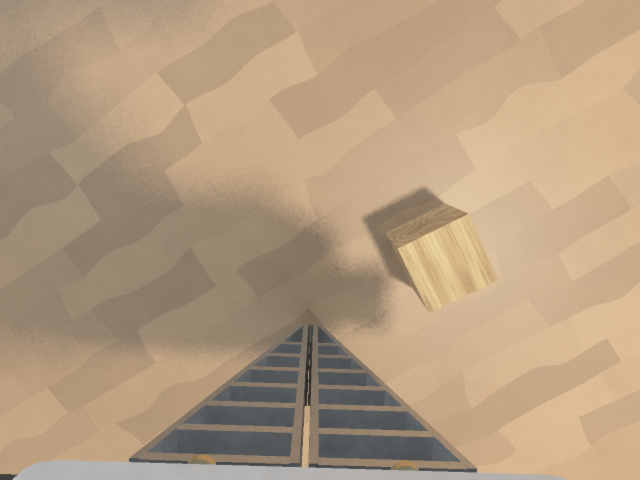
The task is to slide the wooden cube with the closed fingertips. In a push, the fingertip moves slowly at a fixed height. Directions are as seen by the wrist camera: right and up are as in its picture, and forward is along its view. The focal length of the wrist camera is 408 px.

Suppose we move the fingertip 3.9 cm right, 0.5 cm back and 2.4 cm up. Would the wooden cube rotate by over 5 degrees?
Yes.

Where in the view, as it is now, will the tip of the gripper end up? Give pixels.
[419, 278]

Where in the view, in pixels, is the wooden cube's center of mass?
[437, 254]

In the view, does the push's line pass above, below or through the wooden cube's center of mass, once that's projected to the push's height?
Below it

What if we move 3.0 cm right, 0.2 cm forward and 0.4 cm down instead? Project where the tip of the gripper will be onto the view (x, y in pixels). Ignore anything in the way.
[390, 350]

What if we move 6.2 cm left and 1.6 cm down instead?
[143, 384]

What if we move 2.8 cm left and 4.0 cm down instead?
[235, 448]
